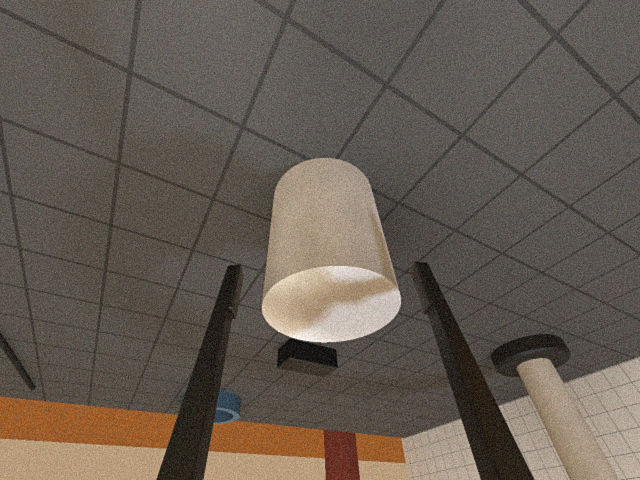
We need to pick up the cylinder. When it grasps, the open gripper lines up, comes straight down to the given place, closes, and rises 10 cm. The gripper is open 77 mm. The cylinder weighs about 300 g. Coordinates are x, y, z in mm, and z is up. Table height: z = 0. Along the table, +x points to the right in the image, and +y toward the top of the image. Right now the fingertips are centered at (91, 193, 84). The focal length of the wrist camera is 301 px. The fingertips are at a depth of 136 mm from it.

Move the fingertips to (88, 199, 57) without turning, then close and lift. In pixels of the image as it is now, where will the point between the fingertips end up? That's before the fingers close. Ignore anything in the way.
(318, 218)

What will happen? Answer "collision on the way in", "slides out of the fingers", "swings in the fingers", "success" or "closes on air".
slides out of the fingers
